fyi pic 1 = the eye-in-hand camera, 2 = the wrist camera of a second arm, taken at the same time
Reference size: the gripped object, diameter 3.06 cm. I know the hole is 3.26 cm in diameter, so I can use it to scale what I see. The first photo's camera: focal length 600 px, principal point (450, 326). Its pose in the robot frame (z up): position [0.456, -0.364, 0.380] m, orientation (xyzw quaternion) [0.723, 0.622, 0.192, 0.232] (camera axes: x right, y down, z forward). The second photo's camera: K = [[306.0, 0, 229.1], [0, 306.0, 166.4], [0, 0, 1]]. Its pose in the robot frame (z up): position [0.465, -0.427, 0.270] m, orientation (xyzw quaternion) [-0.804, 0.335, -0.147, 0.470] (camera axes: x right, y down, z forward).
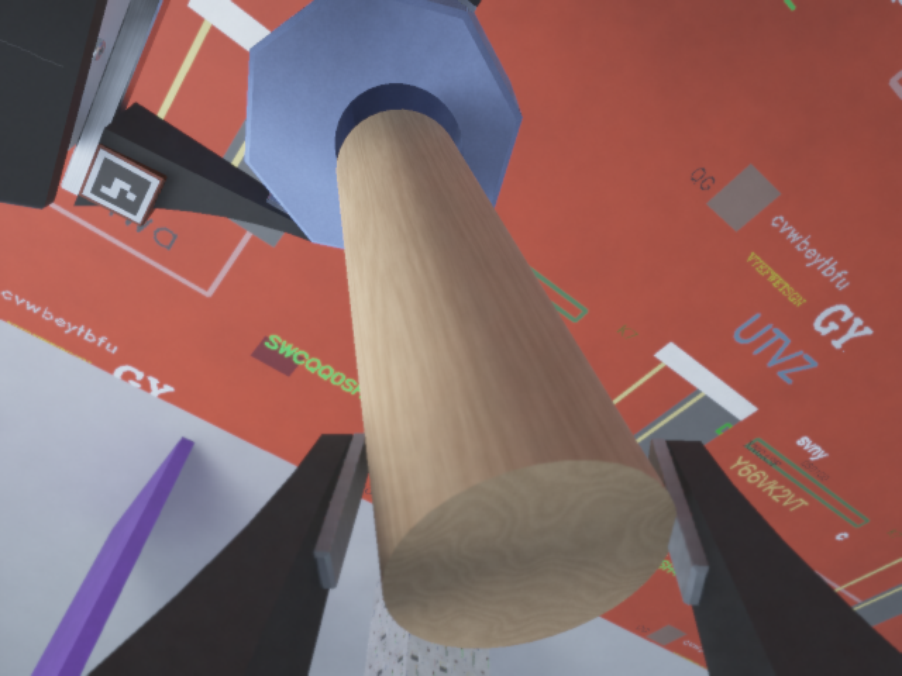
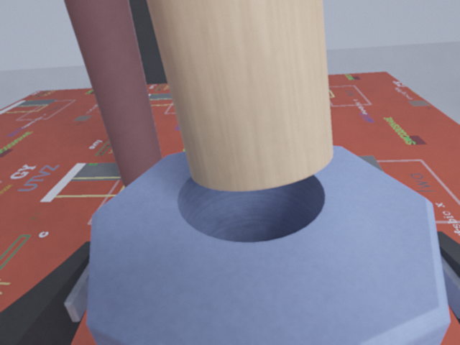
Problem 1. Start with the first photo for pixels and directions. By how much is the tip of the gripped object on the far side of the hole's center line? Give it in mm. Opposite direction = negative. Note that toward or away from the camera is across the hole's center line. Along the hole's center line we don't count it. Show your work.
The first photo: tip at (399, 172), hole at (399, 150)
The second photo: tip at (259, 158), hole at (249, 190)
Let g be the gap along the axis, d the offset away from the first photo's camera, and s the offset to the right in the first photo
s ≈ 1.0 mm
In the first photo it looks 5.3 mm out along the axis: 0.34 g + 0.94 d - 0.01 s = 5.3
In the second photo it looks 6.9 mm out along the axis: 0.82 g + 0.22 d + 0.53 s = 6.9
Solving: g = 6.9 mm, d = 3.1 mm
Answer: 3.1

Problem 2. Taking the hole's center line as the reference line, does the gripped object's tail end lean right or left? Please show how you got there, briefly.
Tip at (399, 172)
50 mm back along its center line: (433, 272)
If it were straight, that would be at (381, 276)
The difference has a component of 50.3 px right
At about 5.56 px/mm, that's 50.3 / 5.56 = 9.0 mm
Its tail end leans asin(9.0 / 50) = 10° that way, so its tip points left
Answer: Right

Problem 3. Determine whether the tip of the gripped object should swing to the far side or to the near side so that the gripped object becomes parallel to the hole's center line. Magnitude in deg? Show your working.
Tip at (399, 172)
50 mm back along its center line: (433, 272)
If it were straight, that would be at (381, 276)
The difference has a component of 11.3 px to the near side
At about 4.77 px/mm, that's 11.3 / 4.77 = 2.4 mm
Its tail end leans asin(2.4 / 50) = 3° that way, so its tip points to the far side
Answer: Near side, 3 degrees
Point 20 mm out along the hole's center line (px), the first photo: (393, 180)
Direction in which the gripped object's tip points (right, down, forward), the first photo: [-0.19, -0.57, 0.80]
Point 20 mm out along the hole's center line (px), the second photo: (245, 104)
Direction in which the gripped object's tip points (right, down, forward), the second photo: [0.19, 0.92, 0.35]
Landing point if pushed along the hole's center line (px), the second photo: (260, 184)
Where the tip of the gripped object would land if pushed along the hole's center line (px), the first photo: (400, 162)
